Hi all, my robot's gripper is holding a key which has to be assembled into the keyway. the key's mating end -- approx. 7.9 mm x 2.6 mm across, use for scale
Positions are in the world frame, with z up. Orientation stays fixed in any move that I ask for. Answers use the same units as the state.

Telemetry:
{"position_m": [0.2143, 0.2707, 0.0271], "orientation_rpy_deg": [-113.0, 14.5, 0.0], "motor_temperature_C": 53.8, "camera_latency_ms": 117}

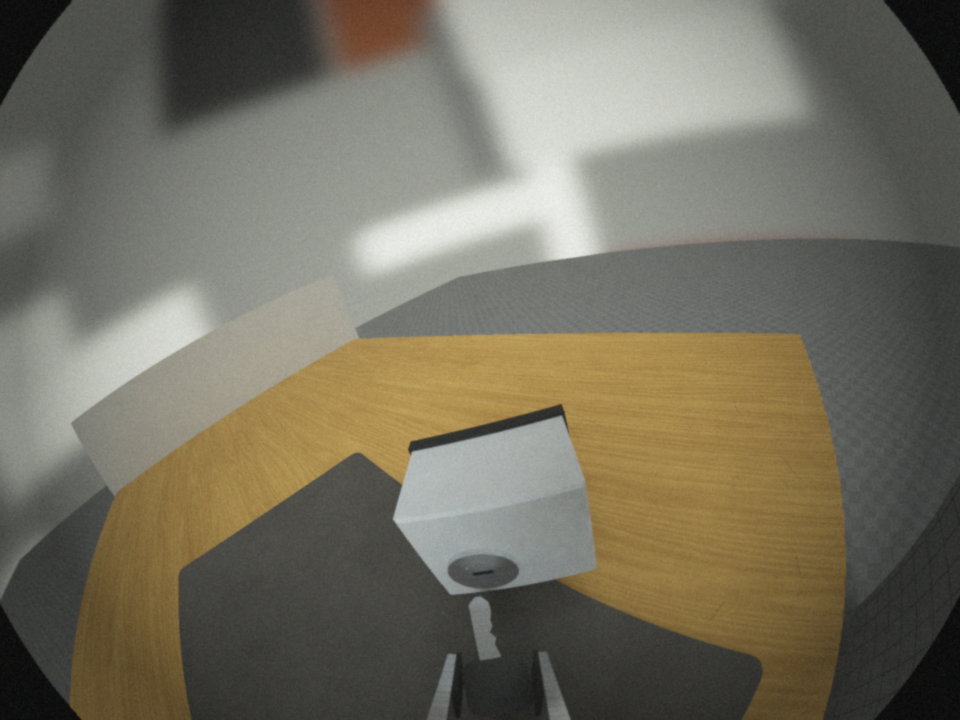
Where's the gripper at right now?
[0.2143, 0.2707, 0.0271]
